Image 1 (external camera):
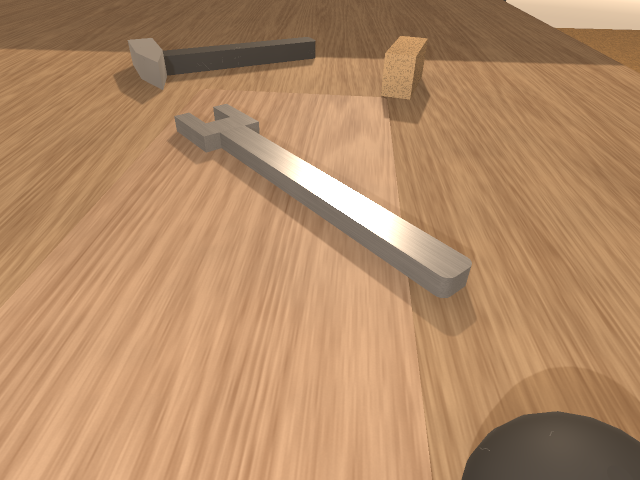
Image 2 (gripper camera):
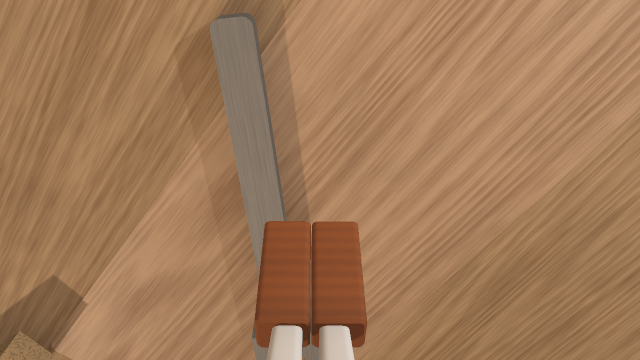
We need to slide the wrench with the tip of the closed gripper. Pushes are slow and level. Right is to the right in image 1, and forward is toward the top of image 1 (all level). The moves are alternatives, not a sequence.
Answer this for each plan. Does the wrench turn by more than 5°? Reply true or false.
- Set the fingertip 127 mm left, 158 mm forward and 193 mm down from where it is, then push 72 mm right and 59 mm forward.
true
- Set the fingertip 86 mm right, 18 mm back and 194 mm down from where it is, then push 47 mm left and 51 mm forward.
false
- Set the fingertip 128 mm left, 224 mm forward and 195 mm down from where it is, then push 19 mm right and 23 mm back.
false
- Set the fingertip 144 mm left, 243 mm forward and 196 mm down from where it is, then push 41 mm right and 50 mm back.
false
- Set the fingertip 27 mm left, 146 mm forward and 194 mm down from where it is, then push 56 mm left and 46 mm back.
true
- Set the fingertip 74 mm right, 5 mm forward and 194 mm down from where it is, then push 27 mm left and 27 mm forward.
false
